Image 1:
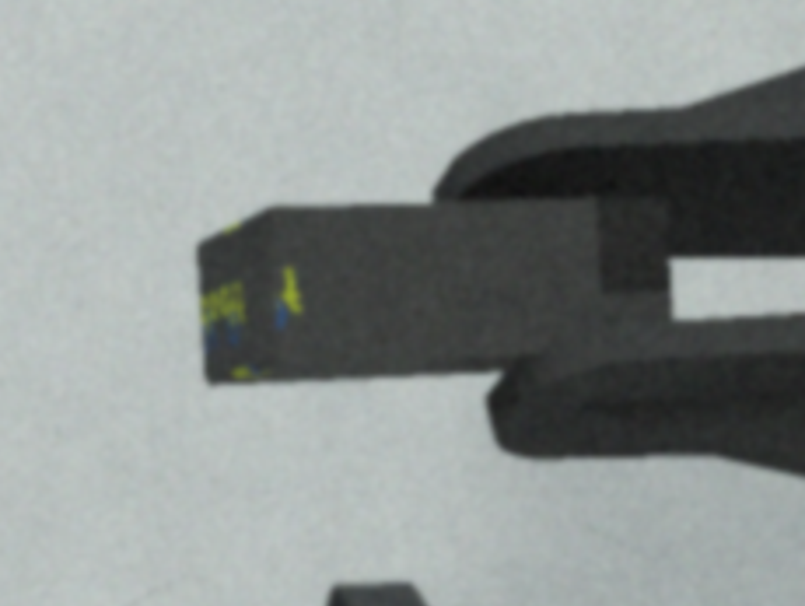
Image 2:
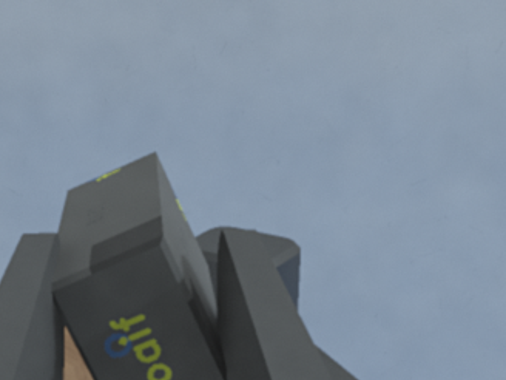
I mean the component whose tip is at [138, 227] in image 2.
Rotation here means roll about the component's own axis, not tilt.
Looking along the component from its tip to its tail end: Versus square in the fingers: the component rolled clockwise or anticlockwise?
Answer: clockwise
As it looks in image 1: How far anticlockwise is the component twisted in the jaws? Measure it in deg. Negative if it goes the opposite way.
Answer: -23
